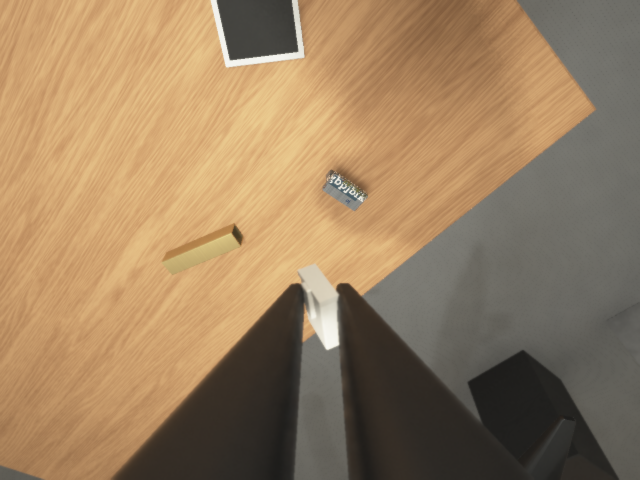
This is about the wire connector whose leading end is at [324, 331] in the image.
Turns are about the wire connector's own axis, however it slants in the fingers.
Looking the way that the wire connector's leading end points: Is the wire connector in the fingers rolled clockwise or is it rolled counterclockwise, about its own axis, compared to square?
counterclockwise
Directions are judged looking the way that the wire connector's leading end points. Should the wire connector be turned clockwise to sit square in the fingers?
yes
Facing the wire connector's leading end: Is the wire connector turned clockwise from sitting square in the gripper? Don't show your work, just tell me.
yes
